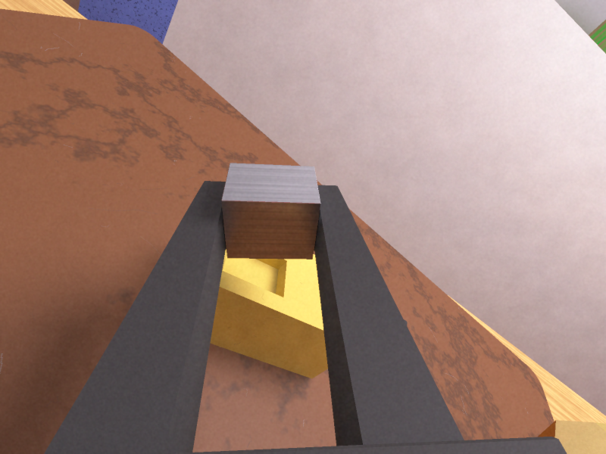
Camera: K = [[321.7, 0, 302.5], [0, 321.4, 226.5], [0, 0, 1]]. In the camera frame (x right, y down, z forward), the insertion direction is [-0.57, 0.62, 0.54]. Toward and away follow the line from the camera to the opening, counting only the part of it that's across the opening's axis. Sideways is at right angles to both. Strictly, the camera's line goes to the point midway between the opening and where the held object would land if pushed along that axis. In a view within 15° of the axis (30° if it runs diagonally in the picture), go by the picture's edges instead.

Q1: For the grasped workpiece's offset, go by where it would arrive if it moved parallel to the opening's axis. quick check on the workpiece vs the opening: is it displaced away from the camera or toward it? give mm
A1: toward the camera, 13 mm
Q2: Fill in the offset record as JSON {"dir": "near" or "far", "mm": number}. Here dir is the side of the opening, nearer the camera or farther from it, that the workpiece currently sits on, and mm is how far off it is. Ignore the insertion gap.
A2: {"dir": "near", "mm": 13}
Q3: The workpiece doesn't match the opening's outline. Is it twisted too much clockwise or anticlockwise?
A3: anticlockwise
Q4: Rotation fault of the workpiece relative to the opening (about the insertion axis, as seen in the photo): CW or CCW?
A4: CCW
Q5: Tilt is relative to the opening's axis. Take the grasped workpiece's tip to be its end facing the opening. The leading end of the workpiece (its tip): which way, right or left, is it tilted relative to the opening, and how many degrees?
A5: Right, 28°
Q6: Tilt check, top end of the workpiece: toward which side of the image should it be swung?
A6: Right
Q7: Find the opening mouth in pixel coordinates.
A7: [257, 265]
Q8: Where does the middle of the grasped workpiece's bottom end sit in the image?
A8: [270, 237]
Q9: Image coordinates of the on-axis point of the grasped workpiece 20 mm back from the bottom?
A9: [272, 186]
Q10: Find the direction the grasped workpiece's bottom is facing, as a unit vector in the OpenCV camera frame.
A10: [-0.08, 0.76, 0.65]
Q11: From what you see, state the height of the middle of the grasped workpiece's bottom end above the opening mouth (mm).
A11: 25 mm
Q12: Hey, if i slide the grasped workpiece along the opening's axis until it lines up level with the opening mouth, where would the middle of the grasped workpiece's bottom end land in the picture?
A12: [236, 278]
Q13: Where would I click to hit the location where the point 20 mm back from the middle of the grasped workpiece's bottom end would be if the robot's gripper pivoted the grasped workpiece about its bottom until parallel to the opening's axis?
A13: [305, 197]
